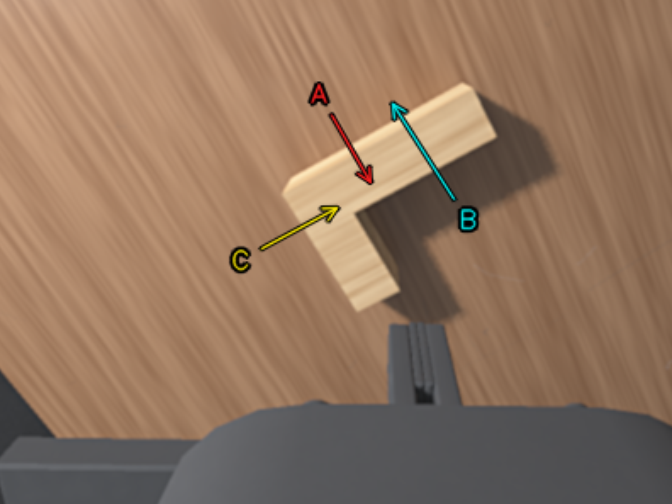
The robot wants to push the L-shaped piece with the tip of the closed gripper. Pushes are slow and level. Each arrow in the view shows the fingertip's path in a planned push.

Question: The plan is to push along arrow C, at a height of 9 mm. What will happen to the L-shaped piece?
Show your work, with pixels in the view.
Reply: The push goes from (261, 248) to (336, 208).
In the view, it goes mostly right.
The center of mass is at (376, 189).
The push's line passes through the center of mass.
Pushing right, through the center of mass, slides it with almost no turn.
Answer: It slides along with almost no turn.
